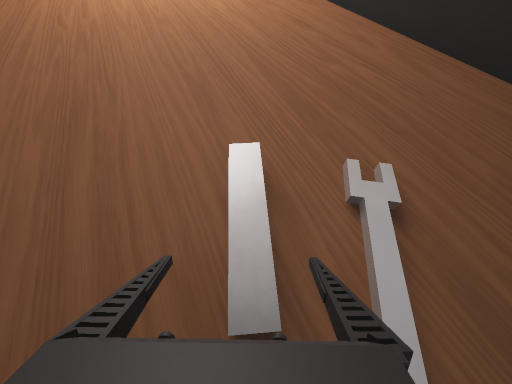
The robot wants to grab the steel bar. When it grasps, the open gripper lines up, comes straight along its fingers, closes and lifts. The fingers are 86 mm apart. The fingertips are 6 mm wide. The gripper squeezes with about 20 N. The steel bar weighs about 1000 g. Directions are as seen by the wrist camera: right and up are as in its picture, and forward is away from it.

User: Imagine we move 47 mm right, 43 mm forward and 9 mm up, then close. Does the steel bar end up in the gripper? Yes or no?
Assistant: No

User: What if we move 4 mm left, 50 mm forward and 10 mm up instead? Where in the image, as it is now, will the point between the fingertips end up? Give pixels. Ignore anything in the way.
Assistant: (240, 229)

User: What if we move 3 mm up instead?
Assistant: (240, 255)
